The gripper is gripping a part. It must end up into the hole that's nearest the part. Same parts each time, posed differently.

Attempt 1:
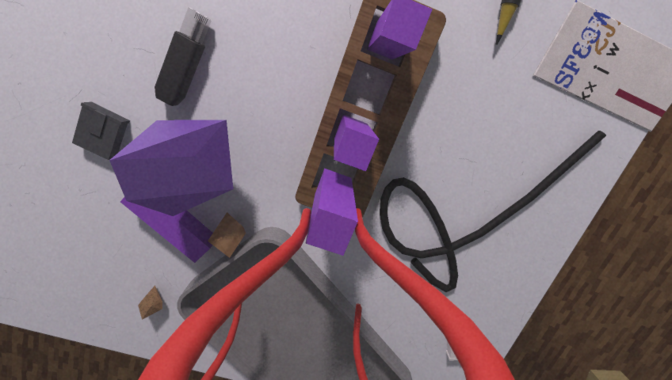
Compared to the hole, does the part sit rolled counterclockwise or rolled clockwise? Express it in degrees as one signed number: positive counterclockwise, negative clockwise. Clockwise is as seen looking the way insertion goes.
0.0
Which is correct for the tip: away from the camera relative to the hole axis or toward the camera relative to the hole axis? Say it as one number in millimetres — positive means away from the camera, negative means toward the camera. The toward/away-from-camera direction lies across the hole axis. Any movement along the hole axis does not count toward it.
+0.4
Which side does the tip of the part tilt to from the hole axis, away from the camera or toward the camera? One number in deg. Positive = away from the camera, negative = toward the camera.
+0.1
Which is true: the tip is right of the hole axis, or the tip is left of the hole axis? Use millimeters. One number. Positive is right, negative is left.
-1.4
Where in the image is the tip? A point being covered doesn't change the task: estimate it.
(333, 185)

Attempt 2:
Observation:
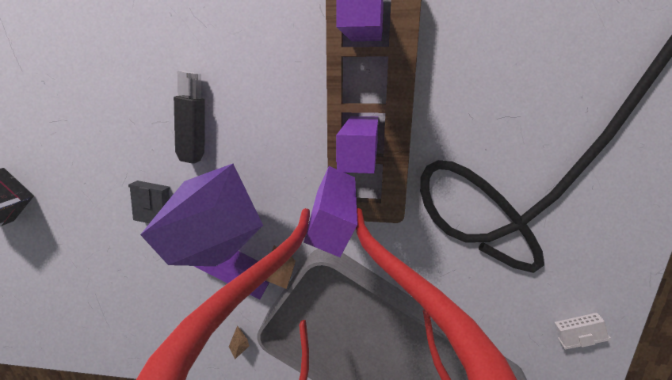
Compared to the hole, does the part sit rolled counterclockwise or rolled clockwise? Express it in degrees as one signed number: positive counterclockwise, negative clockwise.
-24.2
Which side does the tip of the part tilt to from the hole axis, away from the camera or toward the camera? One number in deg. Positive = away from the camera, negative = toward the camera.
+1.7
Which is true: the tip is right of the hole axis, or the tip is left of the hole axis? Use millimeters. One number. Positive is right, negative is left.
-14.2
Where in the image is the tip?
(336, 183)

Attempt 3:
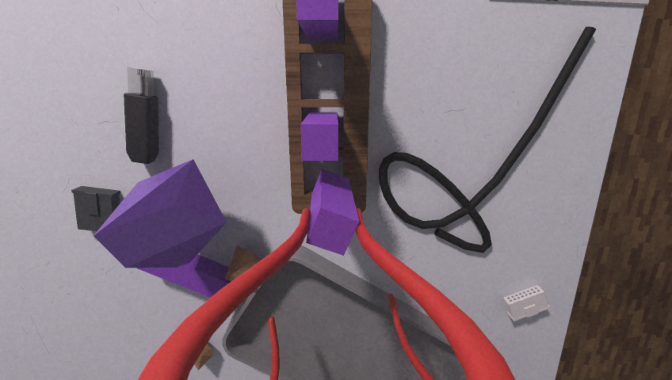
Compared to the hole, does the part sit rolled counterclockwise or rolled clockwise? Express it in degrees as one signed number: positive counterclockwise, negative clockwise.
-21.7
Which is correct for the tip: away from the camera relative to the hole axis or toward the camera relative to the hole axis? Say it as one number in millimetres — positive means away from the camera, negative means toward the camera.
+3.0
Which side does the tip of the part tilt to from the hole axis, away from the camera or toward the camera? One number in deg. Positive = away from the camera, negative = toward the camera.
+0.4
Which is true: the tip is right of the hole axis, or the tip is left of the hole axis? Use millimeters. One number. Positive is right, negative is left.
+4.4
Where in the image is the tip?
(330, 186)

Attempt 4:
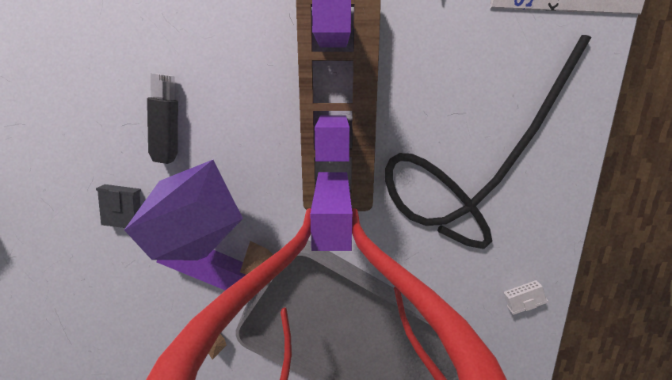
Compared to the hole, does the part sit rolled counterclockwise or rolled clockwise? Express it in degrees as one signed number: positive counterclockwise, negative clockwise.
0.0
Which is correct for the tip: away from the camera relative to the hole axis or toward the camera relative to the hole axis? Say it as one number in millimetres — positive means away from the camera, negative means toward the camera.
0.0
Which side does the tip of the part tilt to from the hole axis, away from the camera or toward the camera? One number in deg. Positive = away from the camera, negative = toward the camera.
0.0
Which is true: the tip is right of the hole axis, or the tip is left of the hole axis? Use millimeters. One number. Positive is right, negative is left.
0.0
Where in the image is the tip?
(332, 185)

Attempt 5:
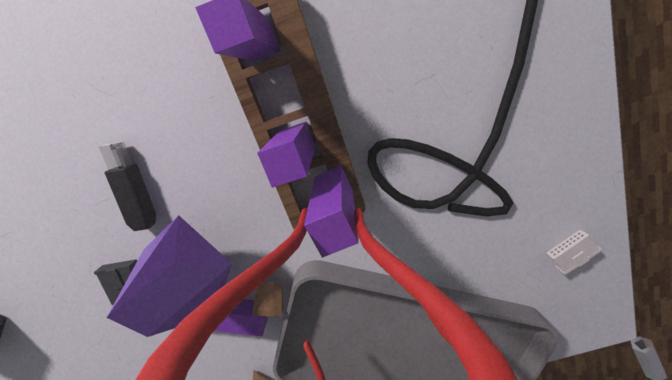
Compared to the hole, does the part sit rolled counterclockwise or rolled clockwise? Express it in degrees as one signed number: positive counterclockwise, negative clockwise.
+6.3
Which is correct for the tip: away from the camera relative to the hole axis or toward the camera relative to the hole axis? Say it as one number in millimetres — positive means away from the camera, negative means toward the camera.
-5.9
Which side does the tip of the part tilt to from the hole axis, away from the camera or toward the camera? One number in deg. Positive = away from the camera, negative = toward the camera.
-1.5
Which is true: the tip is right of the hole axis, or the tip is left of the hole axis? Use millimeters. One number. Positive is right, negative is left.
+12.3
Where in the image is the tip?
(333, 183)

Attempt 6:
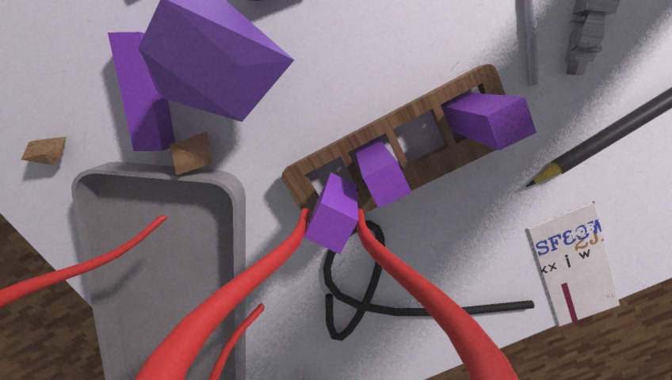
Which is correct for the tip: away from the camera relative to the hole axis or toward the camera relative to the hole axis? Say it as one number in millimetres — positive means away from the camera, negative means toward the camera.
+3.5
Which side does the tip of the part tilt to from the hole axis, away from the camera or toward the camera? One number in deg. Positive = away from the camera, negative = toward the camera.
+4.4
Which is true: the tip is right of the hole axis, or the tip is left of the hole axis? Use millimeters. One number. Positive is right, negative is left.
+3.4
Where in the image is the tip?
(337, 190)

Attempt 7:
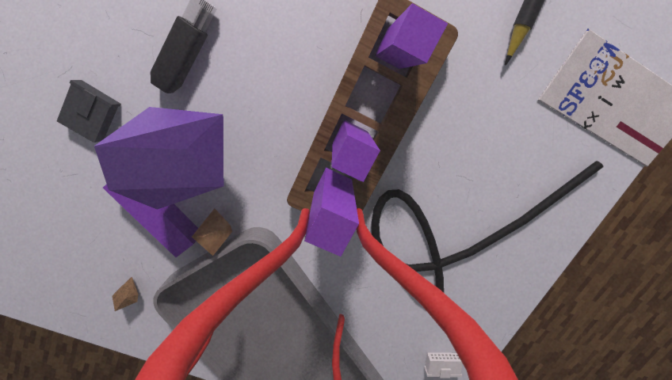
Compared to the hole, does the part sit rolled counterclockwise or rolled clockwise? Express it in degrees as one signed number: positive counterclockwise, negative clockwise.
0.0
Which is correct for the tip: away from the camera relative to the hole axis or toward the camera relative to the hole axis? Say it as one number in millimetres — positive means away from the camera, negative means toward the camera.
-1.8
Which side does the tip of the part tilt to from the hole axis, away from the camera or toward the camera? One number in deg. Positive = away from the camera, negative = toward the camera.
+0.1
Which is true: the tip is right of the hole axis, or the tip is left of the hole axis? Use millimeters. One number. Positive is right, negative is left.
+1.7
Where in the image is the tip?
(332, 185)
